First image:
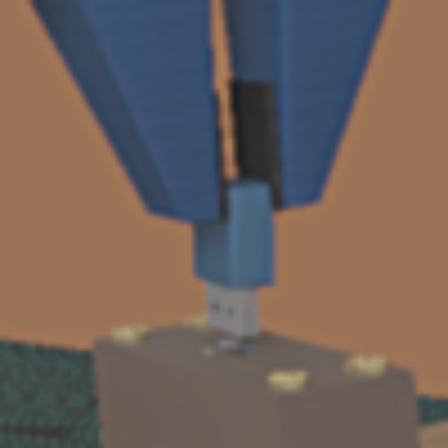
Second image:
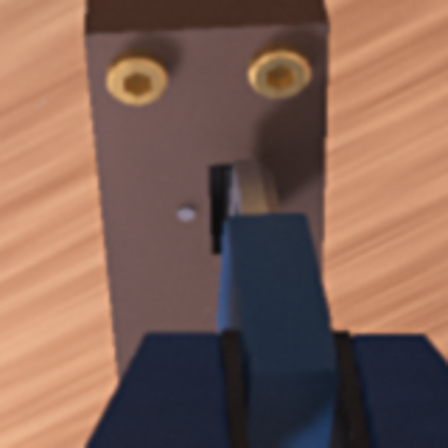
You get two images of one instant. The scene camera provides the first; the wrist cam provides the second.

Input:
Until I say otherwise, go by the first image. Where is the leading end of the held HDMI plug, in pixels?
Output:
(235, 331)
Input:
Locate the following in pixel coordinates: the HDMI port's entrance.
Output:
(236, 346)
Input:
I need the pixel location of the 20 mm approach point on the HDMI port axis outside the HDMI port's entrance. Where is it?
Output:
(227, 237)
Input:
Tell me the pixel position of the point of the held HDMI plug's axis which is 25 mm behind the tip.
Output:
(231, 194)
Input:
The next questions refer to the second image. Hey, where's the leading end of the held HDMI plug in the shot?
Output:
(249, 203)
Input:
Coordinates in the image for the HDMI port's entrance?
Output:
(231, 209)
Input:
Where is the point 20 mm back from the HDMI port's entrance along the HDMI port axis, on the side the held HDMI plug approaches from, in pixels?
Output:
(245, 361)
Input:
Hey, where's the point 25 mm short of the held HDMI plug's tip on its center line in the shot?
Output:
(285, 405)
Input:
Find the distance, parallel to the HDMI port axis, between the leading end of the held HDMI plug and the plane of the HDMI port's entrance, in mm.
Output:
2.1 mm
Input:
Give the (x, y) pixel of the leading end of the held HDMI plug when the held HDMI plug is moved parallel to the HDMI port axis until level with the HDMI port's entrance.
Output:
(247, 189)
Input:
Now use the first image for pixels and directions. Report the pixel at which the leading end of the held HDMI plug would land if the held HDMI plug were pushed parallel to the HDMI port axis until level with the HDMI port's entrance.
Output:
(236, 342)
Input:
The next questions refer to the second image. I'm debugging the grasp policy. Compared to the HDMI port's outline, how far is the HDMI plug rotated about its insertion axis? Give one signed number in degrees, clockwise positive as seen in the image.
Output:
4°
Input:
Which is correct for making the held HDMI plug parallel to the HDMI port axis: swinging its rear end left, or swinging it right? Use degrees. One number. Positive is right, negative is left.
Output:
-3
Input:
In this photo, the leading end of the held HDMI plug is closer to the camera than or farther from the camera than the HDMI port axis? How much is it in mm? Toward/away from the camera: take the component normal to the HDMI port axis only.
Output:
Closer, 3.1 mm
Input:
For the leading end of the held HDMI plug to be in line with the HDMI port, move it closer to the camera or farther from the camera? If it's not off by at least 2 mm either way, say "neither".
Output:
Farther
